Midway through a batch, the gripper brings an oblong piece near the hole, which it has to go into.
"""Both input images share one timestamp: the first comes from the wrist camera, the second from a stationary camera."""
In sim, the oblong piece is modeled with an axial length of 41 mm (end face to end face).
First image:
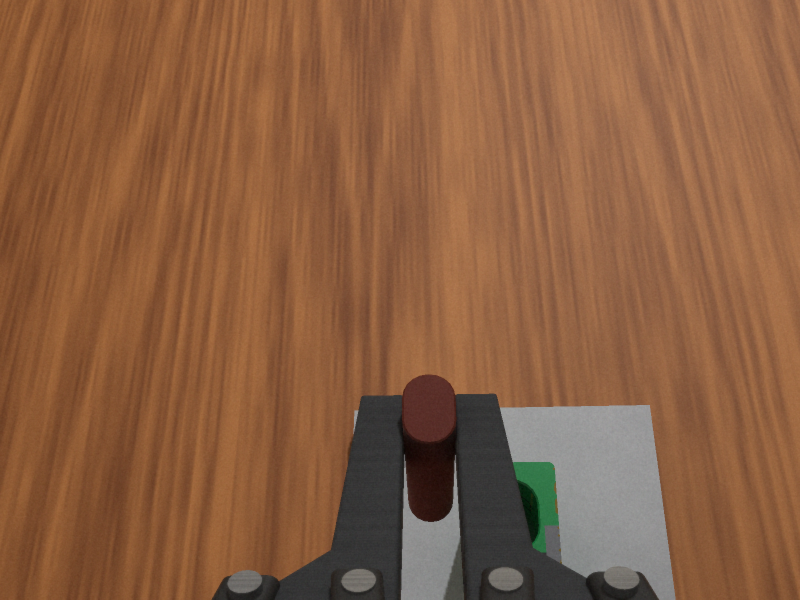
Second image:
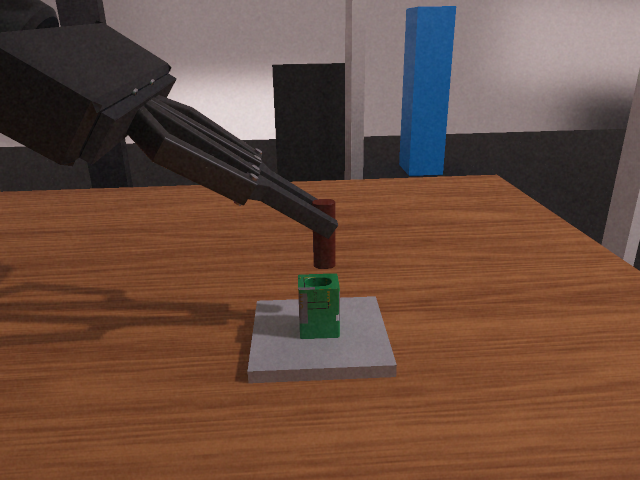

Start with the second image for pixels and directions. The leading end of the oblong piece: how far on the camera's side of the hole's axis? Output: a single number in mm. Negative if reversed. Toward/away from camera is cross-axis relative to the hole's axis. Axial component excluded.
-17
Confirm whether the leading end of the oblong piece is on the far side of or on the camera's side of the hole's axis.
far side
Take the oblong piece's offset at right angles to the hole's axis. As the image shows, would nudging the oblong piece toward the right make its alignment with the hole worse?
Yes
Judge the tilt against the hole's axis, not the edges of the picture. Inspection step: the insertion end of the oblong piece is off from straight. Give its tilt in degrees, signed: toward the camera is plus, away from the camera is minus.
-2°
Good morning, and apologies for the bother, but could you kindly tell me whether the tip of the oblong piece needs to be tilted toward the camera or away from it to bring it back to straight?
Toward
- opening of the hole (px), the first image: (511, 515)
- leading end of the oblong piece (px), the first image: (430, 491)
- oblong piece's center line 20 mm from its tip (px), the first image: (429, 454)
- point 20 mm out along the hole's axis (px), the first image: (513, 479)
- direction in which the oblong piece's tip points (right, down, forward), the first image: [0.03, 0.52, 0.85]
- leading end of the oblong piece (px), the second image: (324, 265)
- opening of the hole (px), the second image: (318, 281)
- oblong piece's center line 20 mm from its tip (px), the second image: (324, 235)
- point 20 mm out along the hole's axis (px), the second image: (317, 249)
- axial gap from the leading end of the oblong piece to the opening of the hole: 2 mm
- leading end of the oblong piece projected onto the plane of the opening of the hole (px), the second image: (324, 268)
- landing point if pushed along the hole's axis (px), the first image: (430, 495)
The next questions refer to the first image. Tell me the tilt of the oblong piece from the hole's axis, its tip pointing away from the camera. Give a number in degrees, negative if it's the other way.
0
